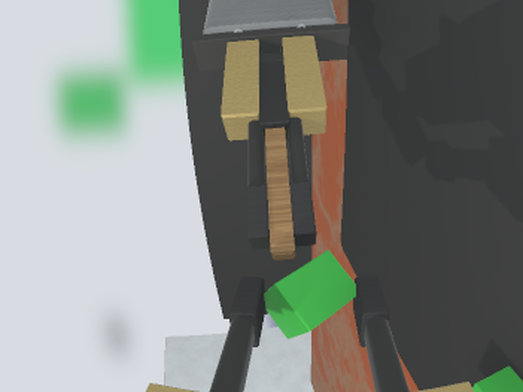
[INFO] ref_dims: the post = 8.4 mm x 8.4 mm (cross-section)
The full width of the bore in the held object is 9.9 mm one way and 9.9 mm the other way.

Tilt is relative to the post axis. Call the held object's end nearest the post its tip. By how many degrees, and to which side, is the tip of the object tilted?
30° to the left
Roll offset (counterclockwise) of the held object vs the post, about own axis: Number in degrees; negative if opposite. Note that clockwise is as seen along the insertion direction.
-20
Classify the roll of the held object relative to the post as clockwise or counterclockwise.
clockwise
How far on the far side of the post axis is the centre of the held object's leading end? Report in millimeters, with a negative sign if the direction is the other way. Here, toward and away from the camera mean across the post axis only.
-1.7
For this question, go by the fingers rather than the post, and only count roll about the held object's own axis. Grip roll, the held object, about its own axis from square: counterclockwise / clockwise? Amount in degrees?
clockwise, 25°
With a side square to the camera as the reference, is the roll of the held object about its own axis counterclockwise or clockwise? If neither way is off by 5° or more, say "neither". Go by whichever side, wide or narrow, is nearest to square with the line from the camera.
clockwise
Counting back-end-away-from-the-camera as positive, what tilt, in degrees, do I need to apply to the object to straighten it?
-10 degrees
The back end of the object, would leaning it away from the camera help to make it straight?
No
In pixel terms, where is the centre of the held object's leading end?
x=292, y=275
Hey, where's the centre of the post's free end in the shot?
x=283, y=257
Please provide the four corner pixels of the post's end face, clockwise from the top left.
x=274, y=255, x=292, y=254, x=292, y=259, x=275, y=260
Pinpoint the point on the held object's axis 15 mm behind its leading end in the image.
x=318, y=310
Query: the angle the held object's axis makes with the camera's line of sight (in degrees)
87°
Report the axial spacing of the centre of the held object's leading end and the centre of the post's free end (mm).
7.4 mm
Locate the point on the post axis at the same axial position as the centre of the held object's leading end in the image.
x=285, y=277
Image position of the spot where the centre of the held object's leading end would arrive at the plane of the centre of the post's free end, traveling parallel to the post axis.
x=290, y=255
